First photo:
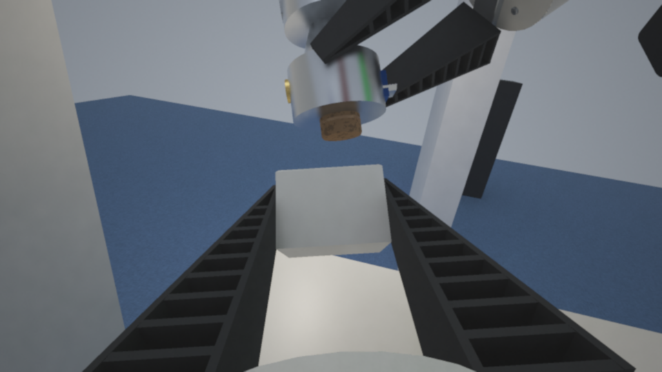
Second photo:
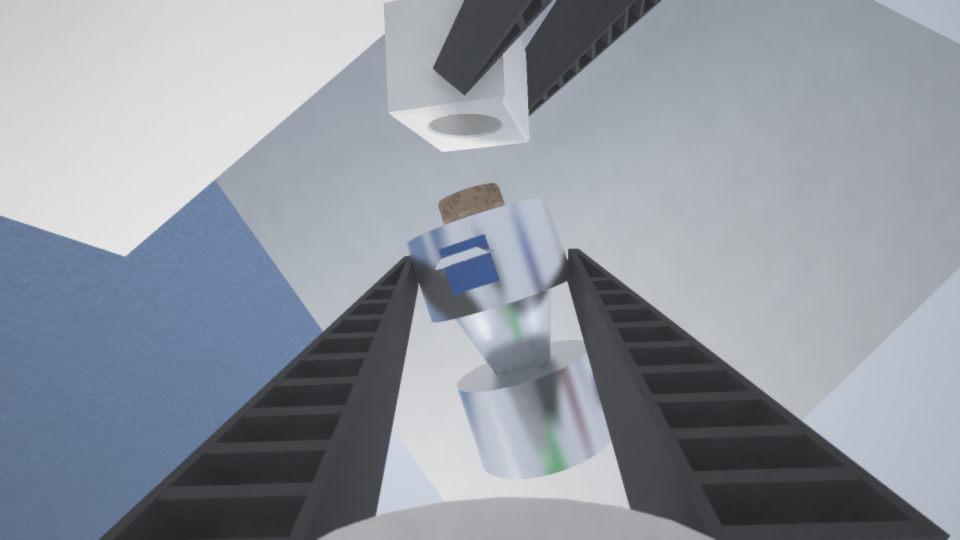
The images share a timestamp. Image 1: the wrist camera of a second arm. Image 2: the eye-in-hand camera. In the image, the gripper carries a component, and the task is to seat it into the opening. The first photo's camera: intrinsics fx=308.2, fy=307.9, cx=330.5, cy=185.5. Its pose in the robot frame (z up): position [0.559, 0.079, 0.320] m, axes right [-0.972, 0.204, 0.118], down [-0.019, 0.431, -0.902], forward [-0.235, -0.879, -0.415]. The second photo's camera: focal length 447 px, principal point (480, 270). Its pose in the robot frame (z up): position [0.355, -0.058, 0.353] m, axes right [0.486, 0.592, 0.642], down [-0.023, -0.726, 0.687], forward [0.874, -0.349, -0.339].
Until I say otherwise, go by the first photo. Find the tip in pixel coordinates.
(342, 136)
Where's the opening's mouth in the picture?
(338, 179)
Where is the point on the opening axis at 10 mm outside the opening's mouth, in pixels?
(337, 163)
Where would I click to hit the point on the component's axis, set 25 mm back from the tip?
(336, 97)
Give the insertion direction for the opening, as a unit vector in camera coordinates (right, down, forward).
[0.06, 0.95, -0.32]
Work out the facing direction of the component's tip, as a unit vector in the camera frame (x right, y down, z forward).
[0.13, 0.99, -0.07]
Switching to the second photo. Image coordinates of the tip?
(467, 193)
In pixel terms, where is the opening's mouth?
(464, 126)
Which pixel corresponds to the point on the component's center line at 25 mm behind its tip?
(487, 254)
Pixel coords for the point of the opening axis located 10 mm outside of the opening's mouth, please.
(466, 151)
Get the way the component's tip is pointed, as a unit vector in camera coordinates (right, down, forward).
[-0.31, -0.95, 0.00]
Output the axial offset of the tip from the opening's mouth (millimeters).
27.8 mm
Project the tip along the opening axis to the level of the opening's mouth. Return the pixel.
(464, 123)
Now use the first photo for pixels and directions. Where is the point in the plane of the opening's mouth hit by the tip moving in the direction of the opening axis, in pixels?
(345, 178)
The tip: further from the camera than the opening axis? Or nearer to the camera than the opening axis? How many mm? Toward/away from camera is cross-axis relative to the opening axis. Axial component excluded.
Nearer, 0.9 mm
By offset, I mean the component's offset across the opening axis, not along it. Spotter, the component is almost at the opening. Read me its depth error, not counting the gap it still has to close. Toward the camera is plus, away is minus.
+0.9 mm
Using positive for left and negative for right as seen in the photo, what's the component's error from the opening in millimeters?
-3.9 mm
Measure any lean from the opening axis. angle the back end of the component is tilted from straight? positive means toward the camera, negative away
+15°
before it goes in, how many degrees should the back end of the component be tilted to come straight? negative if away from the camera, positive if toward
-15°
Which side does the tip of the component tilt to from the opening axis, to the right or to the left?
Right
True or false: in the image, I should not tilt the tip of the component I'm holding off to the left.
False
